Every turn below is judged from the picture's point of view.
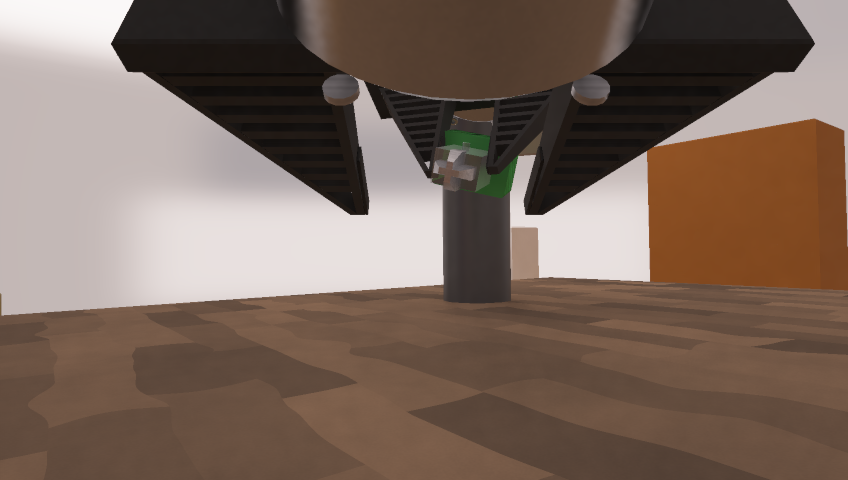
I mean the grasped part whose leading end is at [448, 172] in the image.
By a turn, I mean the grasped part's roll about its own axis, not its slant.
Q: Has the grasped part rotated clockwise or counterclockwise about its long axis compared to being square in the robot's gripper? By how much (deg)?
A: 14.9° clockwise

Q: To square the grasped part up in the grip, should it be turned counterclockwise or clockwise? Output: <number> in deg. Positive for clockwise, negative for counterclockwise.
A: -14.9
